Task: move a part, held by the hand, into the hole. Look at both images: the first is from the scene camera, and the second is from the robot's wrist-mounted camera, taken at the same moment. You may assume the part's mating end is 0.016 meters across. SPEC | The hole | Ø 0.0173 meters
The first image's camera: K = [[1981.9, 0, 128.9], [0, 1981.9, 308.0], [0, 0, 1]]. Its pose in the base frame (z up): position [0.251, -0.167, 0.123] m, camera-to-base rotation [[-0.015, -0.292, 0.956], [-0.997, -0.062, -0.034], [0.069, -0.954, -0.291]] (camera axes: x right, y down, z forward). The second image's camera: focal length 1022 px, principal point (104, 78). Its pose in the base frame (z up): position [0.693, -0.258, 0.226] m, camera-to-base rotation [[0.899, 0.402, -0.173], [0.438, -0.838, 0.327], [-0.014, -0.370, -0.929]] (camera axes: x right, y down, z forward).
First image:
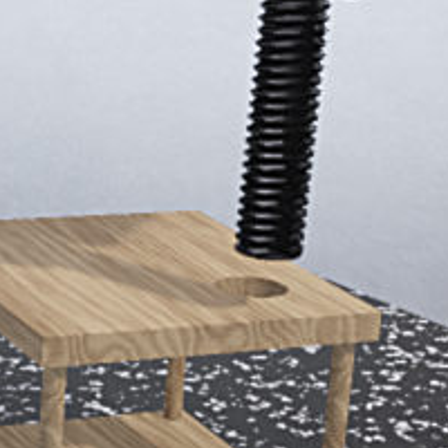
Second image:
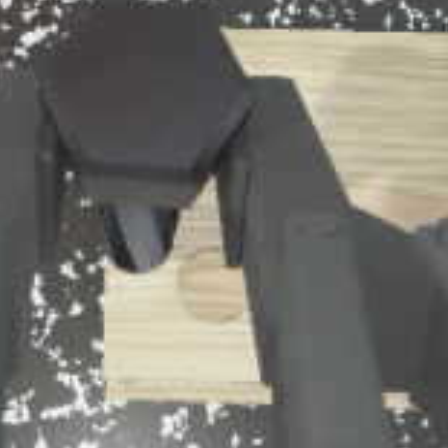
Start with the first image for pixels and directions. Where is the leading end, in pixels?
(267, 252)

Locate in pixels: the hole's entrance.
(251, 286)

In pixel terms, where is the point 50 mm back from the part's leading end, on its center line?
(292, 28)

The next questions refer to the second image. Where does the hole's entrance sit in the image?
(214, 284)

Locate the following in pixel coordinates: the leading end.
(137, 238)

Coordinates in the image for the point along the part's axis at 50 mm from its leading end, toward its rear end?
(140, 176)

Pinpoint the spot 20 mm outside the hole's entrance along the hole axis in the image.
(223, 267)

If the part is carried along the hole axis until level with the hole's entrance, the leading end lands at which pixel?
(136, 252)

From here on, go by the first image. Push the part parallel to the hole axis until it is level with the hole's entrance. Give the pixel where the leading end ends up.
(262, 310)

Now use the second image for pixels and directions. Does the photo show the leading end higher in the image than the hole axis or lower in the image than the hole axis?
Higher

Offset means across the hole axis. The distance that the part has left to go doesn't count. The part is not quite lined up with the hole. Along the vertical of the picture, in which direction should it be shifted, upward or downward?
Downward

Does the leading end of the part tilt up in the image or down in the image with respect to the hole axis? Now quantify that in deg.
Up, 1°

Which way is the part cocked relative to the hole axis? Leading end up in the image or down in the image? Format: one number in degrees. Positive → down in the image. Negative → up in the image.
-1

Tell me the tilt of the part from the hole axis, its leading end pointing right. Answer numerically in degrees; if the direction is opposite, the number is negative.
0

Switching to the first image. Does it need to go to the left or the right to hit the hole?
left

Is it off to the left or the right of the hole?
right
